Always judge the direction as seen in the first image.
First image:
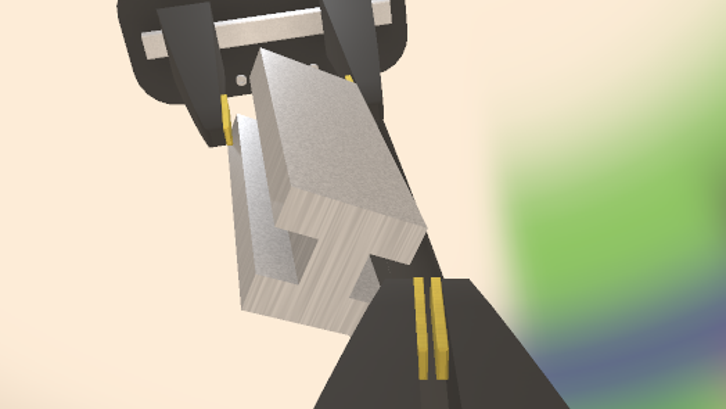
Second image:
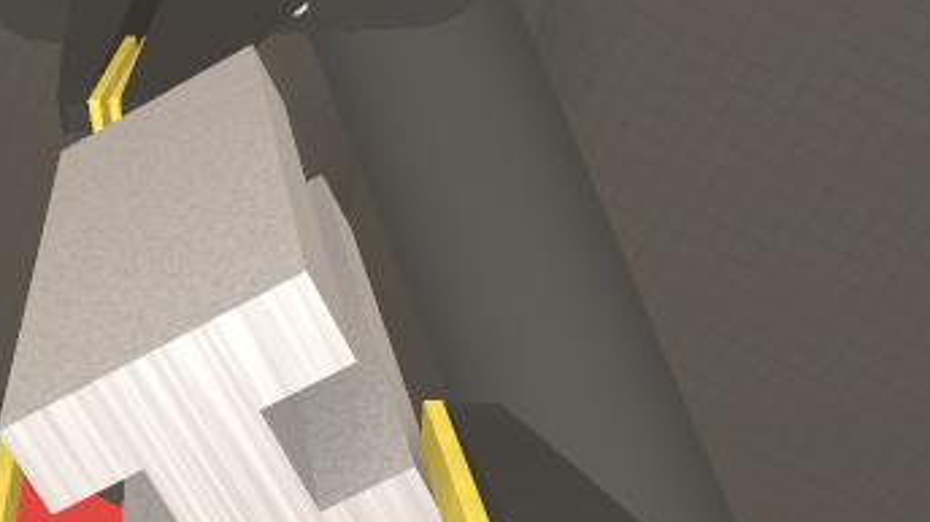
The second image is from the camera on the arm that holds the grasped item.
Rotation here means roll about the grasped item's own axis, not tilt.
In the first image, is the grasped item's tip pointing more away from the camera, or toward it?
toward
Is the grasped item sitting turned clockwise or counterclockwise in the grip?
clockwise
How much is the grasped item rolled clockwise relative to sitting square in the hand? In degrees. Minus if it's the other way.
29
